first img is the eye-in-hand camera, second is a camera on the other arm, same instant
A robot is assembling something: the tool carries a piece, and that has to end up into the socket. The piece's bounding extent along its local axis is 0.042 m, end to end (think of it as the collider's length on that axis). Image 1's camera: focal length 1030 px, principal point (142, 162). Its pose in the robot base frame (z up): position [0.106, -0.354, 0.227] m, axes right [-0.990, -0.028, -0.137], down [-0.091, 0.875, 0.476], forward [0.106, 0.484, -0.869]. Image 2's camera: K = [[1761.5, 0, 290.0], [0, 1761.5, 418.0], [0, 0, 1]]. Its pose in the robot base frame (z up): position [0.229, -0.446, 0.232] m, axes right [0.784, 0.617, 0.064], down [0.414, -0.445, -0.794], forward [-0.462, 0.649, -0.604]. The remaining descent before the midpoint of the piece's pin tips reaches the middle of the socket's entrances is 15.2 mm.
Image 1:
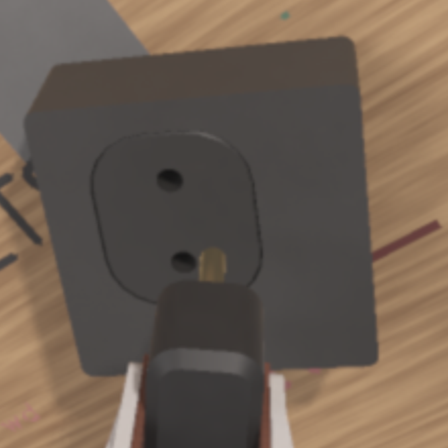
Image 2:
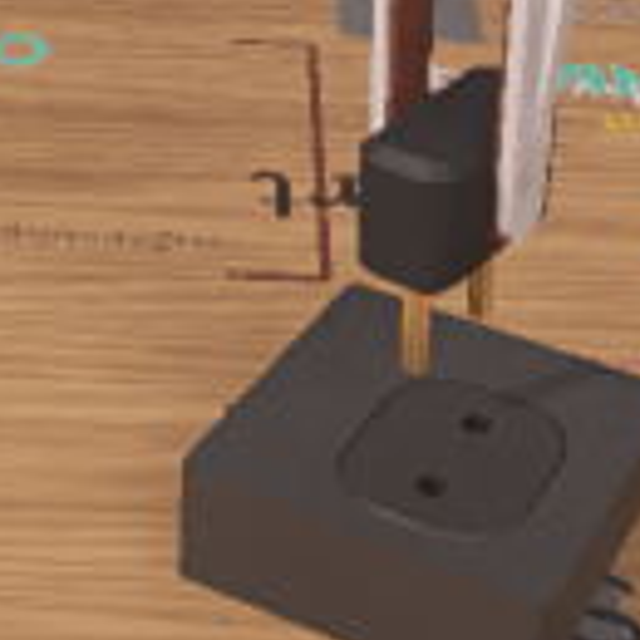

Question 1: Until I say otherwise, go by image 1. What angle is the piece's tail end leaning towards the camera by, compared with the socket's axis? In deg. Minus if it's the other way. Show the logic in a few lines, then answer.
Tip at (210, 300)
30 mm back along its center line: (203, 403)
If it were straight, that would be at (195, 410)
The difference has a component of 8.3 px nearer to the camera
At about 4.73 px/mm, that's 8.3 / 4.73 = 1.8 mm
Its tail end leans asin(1.8 / 30) = 3° that way, so its tip points further from the camera
So: 3
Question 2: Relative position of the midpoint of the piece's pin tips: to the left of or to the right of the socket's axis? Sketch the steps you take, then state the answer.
Tip at (210, 300), socket at (176, 222)
Gap along the axis ≈ 15.2 mm
Pushed straight in, it lands at (216, 254)
Its miss has a component of 44.4 px to the right
Scale that way ≈ 5.05 px/mm
Offset = 44.4 / 5.05 = 8.8 mm
So: right
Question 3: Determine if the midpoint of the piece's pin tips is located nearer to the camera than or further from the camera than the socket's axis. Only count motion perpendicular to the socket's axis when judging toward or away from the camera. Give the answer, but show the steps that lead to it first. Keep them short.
Image 1: tip at (210, 300), socket at (176, 222)
Image 2: tip at (446, 340), socket at (454, 454)
Let g be the gap along the axis, d the offset away from image 1's camera, and s the offset to the right in image 1
s ≈ 8.8 mm
In image 1 it looks 12.9 mm out along the axis: 0.54 g + 0.84 d - 0.03 s = 12.9
In image 2 it looks 18.1 mm out along the axis: 0.79 g + 0.51 d + 0.34 s = 18.1
Solving: g = 15.4 mm, d = 5.8 mm
So: further
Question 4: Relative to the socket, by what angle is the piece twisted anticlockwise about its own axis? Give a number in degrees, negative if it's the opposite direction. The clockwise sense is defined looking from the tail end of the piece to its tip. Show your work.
Across its tip, its midline runs from (199, 299) to (221, 300)
Matched to the socket, that would run from (199, 301) to (221, 299)
So it's rolled about 10° clockwise
So: -10
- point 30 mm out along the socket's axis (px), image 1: (158, 314)
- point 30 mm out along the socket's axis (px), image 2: (478, 300)
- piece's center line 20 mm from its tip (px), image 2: (453, 235)
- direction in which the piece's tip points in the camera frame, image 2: [0.00, 0.79, 0.62]
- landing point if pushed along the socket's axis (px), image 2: (436, 415)
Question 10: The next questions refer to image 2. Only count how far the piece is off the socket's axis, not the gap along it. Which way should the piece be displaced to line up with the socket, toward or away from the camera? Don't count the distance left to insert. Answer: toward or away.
toward
